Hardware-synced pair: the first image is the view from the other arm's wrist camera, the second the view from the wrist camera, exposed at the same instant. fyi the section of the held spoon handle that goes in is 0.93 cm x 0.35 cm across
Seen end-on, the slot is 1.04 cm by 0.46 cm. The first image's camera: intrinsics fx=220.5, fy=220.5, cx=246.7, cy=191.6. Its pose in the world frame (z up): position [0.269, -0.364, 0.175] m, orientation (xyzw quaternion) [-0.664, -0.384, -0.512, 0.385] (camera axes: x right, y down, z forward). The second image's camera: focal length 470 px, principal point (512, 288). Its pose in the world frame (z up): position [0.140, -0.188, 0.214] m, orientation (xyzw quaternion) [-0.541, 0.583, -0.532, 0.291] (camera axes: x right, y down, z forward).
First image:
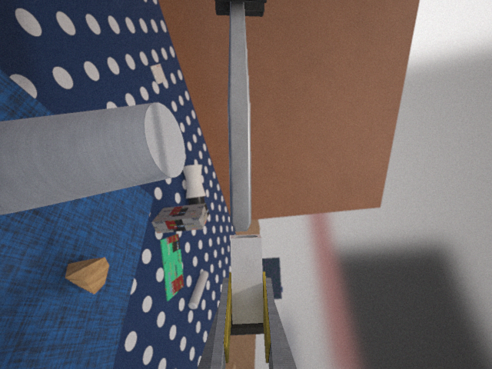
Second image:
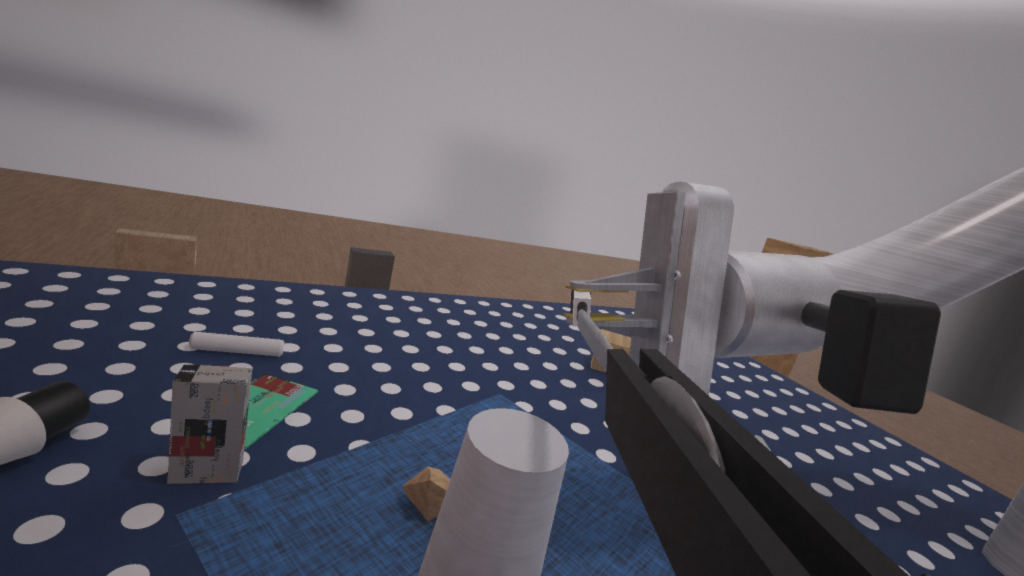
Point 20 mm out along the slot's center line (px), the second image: (582, 322)
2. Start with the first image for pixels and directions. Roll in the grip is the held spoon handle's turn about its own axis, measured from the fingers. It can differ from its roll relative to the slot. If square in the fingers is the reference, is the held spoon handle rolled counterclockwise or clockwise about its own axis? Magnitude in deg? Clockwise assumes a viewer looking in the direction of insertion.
0°
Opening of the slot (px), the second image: (581, 312)
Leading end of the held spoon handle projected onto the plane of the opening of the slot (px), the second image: (580, 316)
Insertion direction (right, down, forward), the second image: [0.13, -0.14, 0.98]
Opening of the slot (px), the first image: (245, 236)
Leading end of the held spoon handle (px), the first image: (241, 230)
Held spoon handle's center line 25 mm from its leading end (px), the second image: (589, 331)
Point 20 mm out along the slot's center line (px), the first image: (244, 190)
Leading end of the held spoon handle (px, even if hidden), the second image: (580, 317)
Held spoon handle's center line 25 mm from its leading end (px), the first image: (240, 173)
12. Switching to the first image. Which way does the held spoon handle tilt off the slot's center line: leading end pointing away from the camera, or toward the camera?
Away
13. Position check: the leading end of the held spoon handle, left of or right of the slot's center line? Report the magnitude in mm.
1.9 mm left
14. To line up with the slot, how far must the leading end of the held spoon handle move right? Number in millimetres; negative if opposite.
1.9
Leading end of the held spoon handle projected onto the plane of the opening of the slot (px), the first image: (241, 236)
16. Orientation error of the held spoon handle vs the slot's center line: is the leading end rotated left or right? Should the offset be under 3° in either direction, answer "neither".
neither
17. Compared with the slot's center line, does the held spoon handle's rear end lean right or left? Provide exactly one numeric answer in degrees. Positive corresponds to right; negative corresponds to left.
0
